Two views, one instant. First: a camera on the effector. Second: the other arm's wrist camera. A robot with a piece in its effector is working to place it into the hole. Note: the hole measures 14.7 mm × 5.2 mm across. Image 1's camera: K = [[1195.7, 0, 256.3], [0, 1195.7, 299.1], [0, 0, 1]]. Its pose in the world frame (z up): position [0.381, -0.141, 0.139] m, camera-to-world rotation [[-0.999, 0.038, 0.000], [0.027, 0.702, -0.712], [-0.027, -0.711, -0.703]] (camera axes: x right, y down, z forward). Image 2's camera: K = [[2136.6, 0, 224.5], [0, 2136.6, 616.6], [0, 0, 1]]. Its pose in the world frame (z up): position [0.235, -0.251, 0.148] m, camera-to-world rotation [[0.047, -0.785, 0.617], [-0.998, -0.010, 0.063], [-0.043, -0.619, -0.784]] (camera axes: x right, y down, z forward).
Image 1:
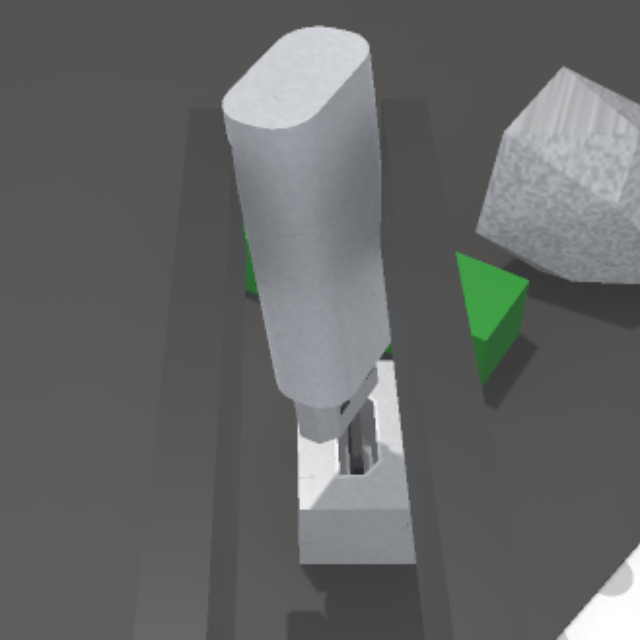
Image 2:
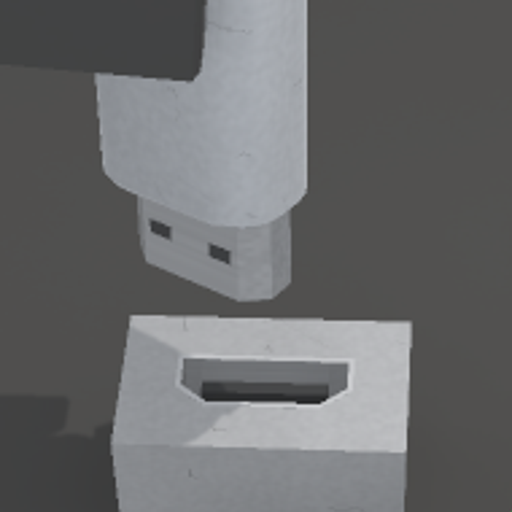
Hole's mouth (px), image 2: (264,381)
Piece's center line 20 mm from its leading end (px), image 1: (328,291)
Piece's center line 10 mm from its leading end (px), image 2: (204,169)
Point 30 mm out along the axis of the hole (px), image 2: (253,107)
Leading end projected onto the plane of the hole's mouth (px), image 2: (214,363)
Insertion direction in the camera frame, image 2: [0.04, 0.62, 0.78]

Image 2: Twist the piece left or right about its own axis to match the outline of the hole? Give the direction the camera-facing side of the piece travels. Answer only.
Right

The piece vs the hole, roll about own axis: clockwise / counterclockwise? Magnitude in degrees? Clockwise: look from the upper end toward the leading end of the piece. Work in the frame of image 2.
31.8° clockwise

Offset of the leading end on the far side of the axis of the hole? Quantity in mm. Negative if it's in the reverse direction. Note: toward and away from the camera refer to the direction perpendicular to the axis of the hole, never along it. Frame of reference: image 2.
+3

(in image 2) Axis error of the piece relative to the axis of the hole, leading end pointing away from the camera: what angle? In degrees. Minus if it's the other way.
-6.7

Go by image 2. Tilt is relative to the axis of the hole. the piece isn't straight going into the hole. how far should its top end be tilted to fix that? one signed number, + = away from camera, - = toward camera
-6.7°
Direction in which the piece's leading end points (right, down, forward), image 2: [0.03, 0.71, 0.71]

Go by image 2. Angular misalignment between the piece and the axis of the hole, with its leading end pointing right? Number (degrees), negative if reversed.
-1.0

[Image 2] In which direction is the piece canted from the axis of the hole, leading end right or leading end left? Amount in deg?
1.0° left
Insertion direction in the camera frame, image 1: [0.03, 0.71, 0.70]
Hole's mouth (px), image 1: (356,431)
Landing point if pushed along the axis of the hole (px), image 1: (342,458)
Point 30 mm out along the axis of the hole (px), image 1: (364,268)
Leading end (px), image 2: (208,270)
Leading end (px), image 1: (344,404)
